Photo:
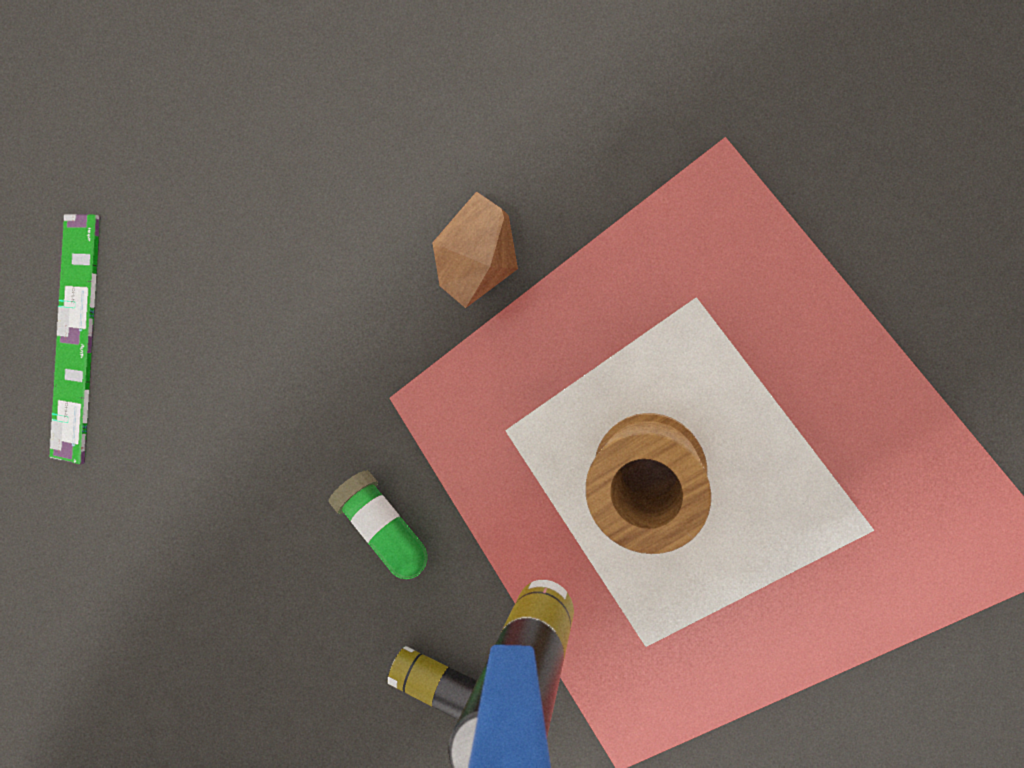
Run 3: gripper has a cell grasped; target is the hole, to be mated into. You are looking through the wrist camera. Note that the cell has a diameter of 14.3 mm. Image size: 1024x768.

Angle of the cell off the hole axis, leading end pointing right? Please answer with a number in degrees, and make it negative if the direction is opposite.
-4
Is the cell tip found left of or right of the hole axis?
Left
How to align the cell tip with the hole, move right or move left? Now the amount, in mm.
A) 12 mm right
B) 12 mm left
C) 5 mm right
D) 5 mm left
A
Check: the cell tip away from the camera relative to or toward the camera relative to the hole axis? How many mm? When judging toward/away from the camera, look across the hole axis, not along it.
37 mm away
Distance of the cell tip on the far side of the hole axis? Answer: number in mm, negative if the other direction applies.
37
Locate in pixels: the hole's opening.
(645, 493)
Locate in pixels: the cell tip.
(545, 607)
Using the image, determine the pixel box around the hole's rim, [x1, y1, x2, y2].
[610, 458, 683, 528]
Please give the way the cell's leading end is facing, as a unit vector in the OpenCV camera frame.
[0.23, -0.01, 0.97]
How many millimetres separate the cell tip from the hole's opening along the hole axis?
Can't tell exactly when looking along the axis: probably 0 to 12 mm. A look from the side would help.
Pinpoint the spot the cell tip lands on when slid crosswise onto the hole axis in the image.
(645, 494)
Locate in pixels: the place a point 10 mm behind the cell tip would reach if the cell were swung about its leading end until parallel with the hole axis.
(535, 627)
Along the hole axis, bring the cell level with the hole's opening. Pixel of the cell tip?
(546, 606)
